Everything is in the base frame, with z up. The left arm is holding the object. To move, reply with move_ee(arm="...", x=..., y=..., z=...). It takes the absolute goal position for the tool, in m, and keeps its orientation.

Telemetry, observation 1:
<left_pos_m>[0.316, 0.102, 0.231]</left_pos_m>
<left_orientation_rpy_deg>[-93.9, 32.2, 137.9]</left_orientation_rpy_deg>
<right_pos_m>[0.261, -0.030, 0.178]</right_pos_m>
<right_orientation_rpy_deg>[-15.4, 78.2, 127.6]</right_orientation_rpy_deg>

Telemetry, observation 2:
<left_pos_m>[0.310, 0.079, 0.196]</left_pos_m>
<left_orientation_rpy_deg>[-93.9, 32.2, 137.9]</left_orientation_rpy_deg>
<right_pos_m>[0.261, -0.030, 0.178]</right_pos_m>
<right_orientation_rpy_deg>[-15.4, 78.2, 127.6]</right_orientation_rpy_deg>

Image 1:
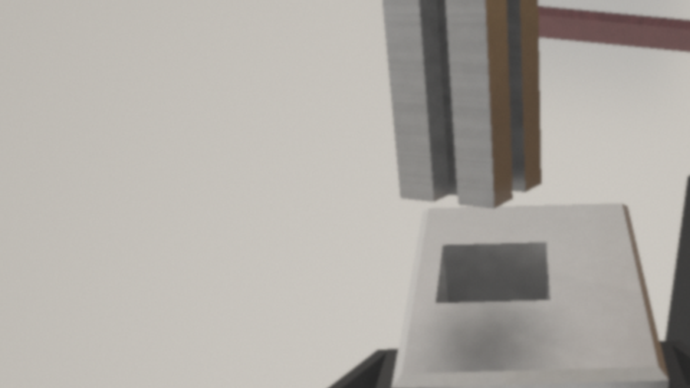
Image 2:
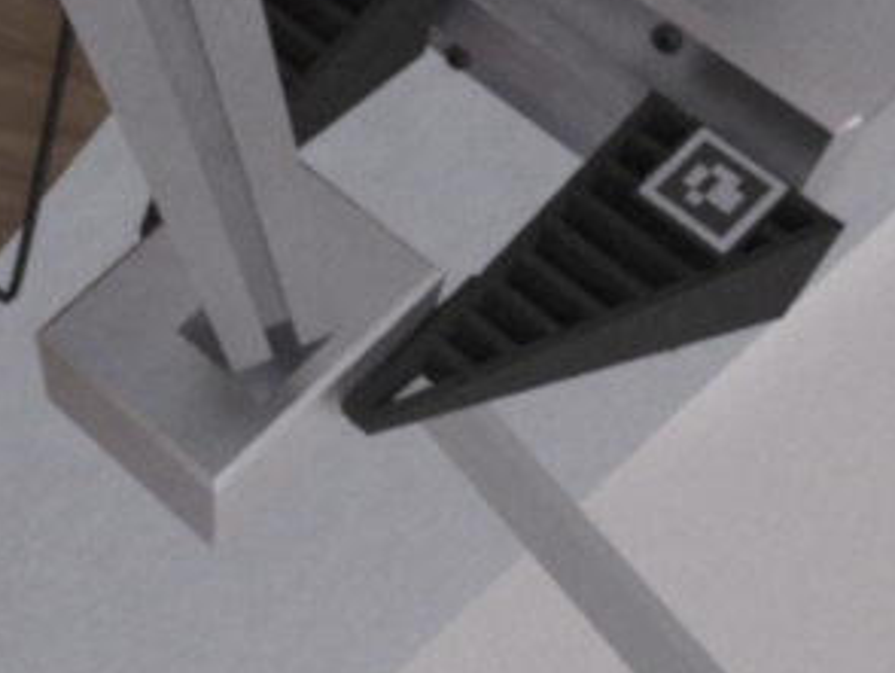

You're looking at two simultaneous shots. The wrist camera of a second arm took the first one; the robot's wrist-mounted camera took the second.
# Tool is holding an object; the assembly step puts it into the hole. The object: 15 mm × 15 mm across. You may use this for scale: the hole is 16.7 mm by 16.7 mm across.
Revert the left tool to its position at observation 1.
move_ee(arm="left", x=0.316, y=0.102, z=0.231)
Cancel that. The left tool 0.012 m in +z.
move_ee(arm="left", x=0.310, y=0.079, z=0.208)
